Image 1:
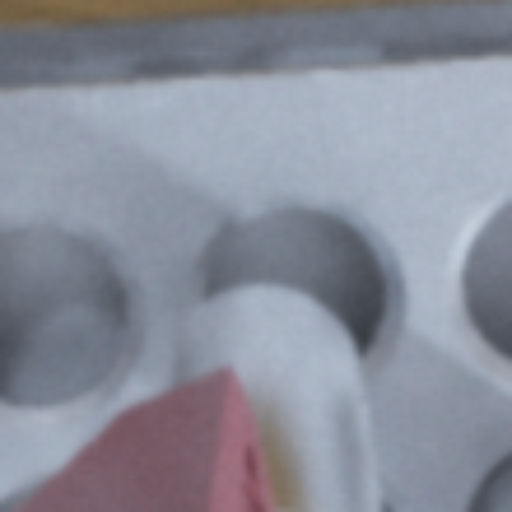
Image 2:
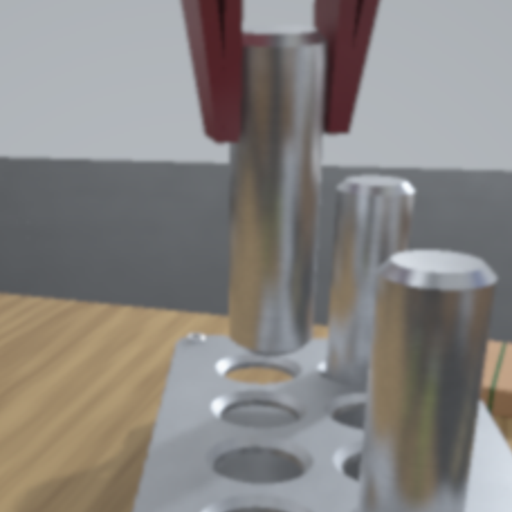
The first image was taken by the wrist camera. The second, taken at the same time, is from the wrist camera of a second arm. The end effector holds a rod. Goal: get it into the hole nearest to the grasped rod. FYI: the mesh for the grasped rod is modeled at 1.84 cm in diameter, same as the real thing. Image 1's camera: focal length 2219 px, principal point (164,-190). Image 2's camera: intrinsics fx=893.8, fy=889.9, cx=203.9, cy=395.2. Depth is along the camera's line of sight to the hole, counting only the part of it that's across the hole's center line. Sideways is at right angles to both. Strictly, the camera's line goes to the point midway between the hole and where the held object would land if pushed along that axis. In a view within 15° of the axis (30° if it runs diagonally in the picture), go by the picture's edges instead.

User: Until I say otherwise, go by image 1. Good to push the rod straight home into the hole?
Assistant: No. Tilt the rod's tail end 5° to the right and 2° further from the camera, pivoting on its tip. Shift the rod 6 mm to the right. Then push it straight in.
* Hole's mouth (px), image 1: (297,303)
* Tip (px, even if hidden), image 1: (262,378)
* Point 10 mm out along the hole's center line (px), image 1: (308,329)
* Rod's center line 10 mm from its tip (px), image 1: (262,410)
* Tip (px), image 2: (270,342)
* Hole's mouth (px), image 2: (259,408)
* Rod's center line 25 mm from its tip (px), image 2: (273,233)
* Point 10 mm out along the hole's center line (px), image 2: (260,368)
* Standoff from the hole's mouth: 18 mm
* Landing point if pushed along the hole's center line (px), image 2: (267,417)
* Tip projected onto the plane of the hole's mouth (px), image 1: (246,325)
